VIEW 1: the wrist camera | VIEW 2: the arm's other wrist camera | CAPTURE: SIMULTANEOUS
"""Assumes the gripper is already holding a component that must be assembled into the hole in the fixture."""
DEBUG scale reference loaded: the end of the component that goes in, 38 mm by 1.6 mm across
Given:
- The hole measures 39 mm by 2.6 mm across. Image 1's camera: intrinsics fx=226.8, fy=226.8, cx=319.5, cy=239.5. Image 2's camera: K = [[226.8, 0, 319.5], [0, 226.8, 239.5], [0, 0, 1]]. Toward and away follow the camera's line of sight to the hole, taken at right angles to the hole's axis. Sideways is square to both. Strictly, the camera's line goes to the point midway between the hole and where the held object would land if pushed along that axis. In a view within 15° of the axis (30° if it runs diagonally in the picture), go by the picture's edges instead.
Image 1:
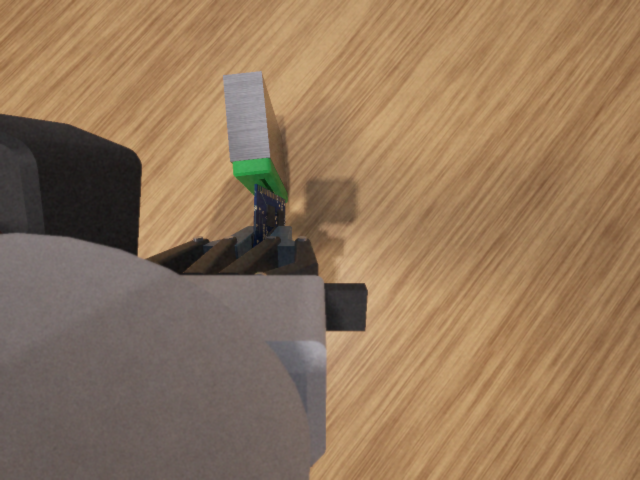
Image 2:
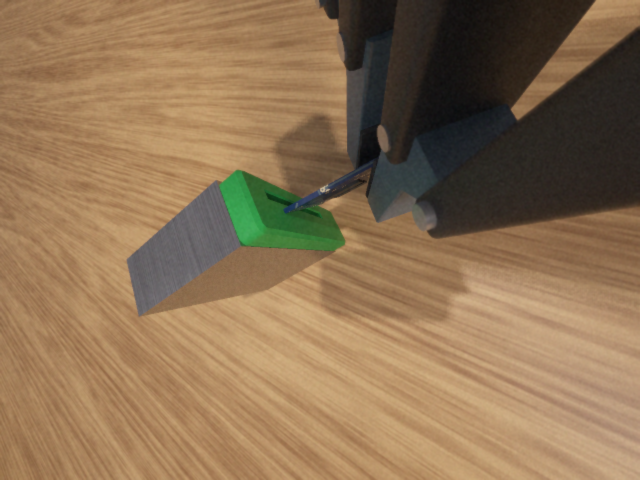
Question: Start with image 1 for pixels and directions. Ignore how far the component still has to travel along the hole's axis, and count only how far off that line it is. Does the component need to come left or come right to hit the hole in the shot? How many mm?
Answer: Left, 1.2 mm
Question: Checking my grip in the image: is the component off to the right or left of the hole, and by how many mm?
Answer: Right, 1.2 mm
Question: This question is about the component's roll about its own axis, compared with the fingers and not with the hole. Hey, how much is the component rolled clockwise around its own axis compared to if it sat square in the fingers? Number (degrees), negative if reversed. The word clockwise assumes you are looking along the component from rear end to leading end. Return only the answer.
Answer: -18
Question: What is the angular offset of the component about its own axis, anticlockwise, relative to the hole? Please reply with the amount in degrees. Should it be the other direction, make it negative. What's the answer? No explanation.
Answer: 18
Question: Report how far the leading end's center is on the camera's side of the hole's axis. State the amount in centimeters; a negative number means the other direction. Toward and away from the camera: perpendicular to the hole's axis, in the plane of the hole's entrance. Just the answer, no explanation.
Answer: -0.37
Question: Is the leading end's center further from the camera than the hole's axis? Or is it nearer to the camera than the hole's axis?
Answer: Further
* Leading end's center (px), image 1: [271, 192]
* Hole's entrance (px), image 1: [269, 189]
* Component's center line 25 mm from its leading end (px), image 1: [271, 229]
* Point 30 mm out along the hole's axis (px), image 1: [274, 234]
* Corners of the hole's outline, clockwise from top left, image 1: [259, 179], [264, 179], [277, 197], [273, 197]
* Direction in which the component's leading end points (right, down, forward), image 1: [0.00, -1.00, 0.09]
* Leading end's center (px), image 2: [305, 206]
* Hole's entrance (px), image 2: [299, 206]
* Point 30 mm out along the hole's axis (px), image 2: [368, 159]
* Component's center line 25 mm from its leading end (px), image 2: [363, 175]
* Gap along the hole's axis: 0.09 cm
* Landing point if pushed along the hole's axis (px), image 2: [303, 207]
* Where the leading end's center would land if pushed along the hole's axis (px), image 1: [271, 191]
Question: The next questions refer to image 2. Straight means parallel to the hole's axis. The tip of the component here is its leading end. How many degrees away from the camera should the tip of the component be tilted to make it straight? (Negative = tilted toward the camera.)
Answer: -3°
